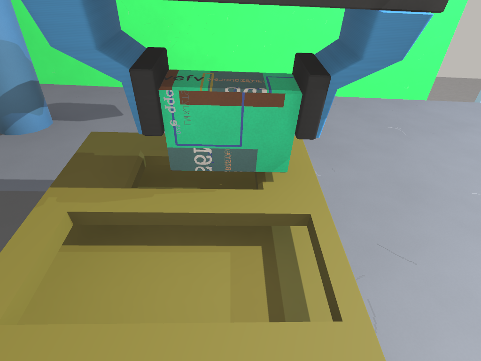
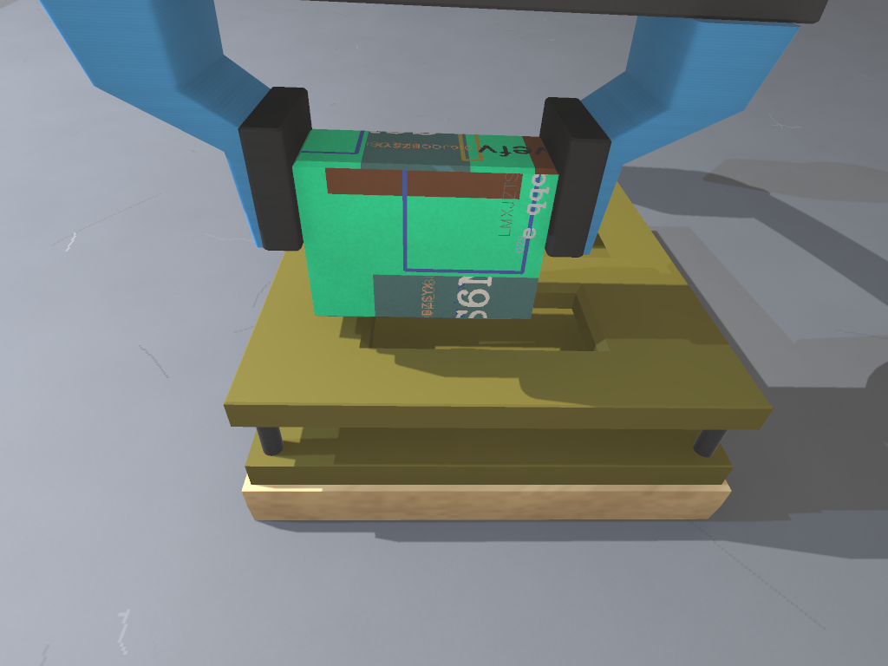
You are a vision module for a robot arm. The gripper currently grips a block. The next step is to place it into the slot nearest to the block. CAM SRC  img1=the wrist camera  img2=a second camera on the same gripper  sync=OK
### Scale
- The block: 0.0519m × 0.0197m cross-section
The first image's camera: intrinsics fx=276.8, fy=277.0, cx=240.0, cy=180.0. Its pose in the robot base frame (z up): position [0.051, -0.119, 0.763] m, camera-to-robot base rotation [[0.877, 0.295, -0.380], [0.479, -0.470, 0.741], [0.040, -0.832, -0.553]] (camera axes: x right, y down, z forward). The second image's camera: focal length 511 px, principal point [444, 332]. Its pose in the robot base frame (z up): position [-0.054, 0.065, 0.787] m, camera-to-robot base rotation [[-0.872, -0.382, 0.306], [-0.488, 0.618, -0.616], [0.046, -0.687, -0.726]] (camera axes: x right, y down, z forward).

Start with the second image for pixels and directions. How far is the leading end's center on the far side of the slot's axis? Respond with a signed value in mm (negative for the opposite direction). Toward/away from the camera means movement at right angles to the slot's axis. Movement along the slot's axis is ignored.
-1.6

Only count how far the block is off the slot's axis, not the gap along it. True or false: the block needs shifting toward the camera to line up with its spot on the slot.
False

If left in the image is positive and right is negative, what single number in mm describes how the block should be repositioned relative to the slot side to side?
-15.2 mm

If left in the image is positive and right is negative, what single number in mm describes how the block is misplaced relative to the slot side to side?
+15.2 mm
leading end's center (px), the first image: [229, 159]
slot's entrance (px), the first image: [197, 168]
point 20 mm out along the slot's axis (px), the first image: [195, 132]
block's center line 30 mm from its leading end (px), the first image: [230, 99]
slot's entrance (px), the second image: [481, 312]
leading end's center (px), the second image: [423, 296]
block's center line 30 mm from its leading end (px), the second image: [426, 184]
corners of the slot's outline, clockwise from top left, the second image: [376, 283], [577, 287], [600, 345], [368, 342]
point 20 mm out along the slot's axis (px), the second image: [488, 247]
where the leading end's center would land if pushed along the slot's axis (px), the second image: [423, 312]
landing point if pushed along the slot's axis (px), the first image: [229, 168]
